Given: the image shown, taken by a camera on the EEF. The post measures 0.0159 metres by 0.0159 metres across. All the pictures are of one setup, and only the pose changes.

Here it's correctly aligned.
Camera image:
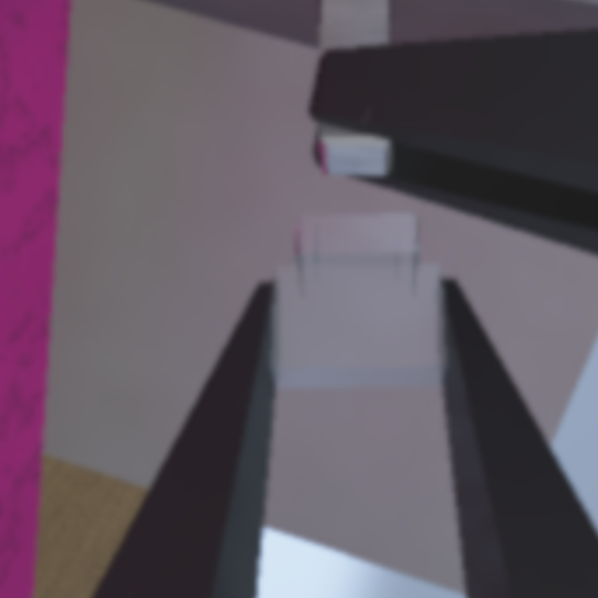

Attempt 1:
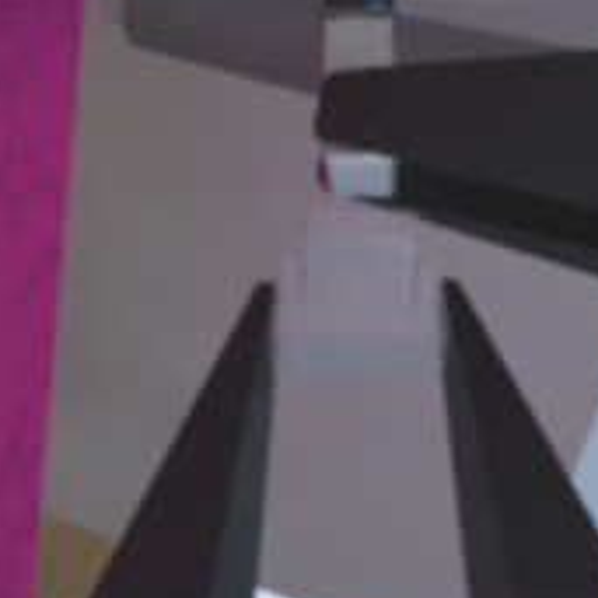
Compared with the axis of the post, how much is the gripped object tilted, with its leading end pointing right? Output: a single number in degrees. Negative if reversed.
+1.0
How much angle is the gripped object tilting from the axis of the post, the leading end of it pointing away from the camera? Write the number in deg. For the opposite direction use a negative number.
+17.3
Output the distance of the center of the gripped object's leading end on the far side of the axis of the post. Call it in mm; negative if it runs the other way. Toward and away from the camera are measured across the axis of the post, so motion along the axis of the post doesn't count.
+5.1
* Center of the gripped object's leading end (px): (359, 251)

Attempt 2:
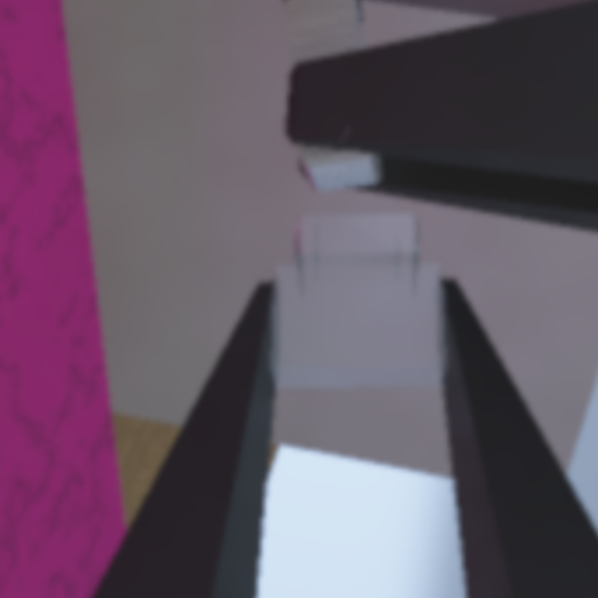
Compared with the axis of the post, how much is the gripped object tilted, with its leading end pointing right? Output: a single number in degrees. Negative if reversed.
+5.7
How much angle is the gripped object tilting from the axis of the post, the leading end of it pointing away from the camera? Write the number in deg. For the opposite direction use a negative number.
+5.7
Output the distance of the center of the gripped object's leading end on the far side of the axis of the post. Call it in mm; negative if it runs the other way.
+4.5
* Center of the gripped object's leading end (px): (357, 240)

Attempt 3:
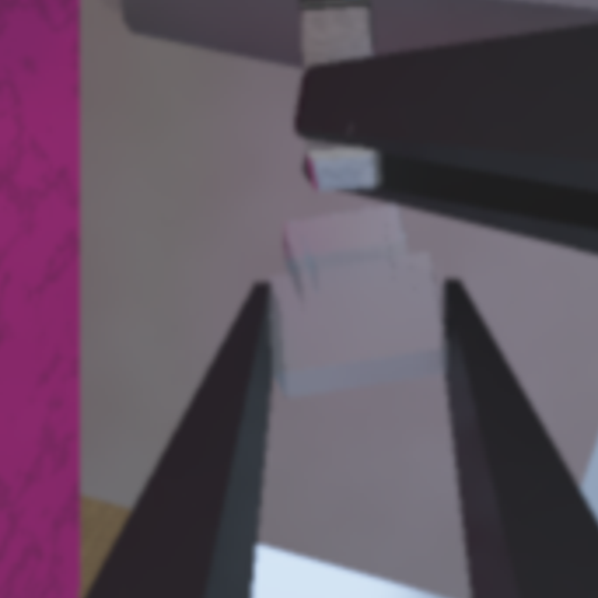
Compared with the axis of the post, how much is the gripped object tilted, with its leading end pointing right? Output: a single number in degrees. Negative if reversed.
-3.4
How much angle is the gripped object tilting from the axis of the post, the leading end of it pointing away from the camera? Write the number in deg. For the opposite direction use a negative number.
+2.8
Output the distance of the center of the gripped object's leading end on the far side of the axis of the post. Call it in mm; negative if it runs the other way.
+0.1
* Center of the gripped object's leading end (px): (348, 242)

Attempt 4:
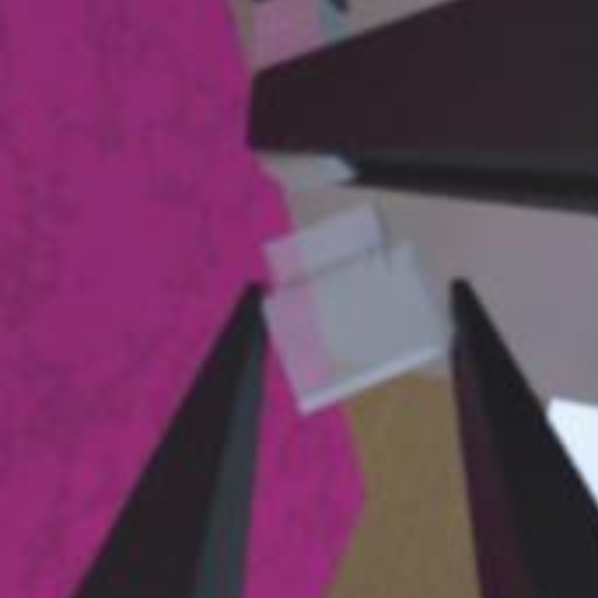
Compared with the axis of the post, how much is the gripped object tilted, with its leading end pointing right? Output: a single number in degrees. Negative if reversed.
-18.9
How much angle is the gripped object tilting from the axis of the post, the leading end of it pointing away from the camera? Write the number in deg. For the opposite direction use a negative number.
+3.2
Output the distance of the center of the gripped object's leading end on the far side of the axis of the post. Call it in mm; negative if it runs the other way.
-0.4
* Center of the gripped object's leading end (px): (322, 244)

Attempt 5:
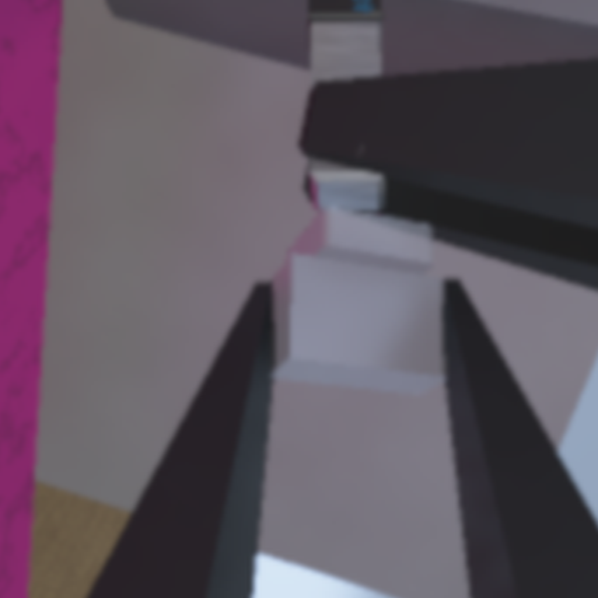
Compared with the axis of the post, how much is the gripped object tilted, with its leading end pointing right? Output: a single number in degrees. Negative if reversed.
+0.5
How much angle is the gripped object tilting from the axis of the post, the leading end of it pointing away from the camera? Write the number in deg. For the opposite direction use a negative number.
-1.1
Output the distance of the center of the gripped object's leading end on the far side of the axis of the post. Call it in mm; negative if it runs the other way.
+2.1
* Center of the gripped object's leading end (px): (357, 240)

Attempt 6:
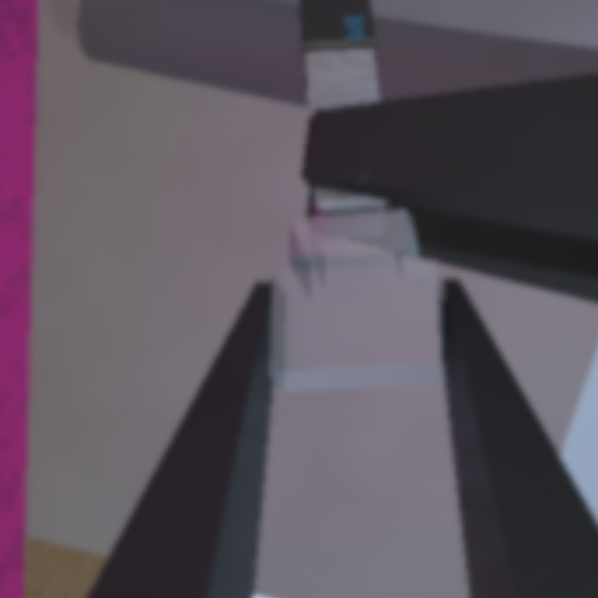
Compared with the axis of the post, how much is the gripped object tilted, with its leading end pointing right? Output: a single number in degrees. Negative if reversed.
+4.0
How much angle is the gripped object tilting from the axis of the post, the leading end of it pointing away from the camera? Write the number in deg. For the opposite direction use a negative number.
-2.9
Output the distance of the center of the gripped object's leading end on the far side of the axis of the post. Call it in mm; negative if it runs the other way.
+0.4
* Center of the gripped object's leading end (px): (357, 240)
